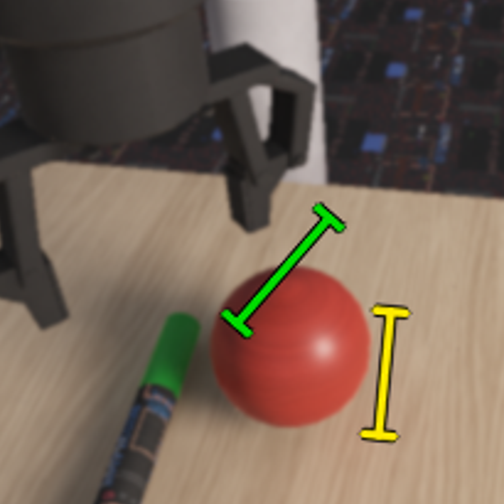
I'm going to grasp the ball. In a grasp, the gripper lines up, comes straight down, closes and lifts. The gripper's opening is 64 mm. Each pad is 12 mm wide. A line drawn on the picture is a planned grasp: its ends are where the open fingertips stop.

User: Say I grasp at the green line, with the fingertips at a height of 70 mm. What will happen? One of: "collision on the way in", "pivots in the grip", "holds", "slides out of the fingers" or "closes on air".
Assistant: closes on air
